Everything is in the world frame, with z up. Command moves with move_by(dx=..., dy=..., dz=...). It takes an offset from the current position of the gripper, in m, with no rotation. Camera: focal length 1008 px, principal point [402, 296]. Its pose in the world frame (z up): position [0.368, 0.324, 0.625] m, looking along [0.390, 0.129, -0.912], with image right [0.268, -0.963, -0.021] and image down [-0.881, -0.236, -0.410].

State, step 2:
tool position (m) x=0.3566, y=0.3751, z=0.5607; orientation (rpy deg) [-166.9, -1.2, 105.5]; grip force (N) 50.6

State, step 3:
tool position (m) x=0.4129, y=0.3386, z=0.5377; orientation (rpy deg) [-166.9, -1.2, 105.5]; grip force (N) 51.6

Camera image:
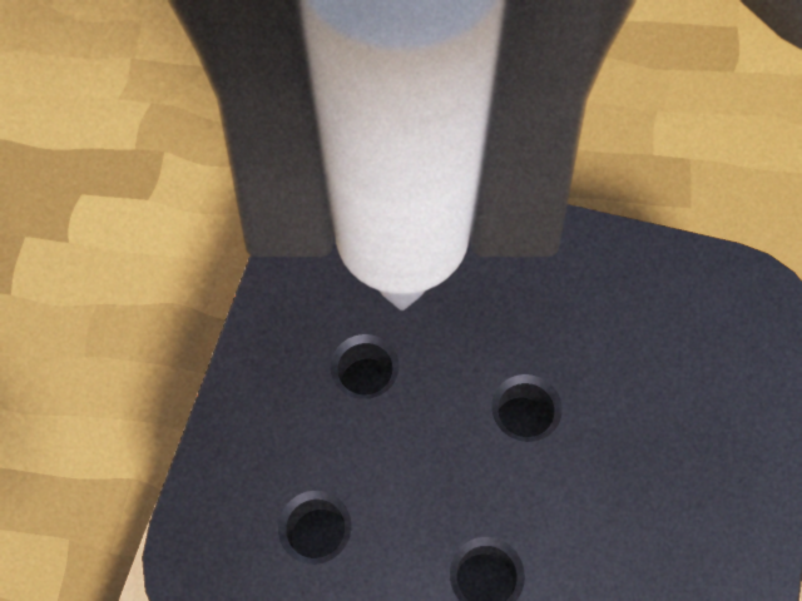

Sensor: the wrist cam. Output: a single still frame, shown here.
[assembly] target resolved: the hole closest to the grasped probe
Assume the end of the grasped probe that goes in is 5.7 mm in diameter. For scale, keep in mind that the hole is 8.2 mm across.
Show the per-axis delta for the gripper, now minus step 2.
x=0.0563, y=-0.0365, z=-0.0230
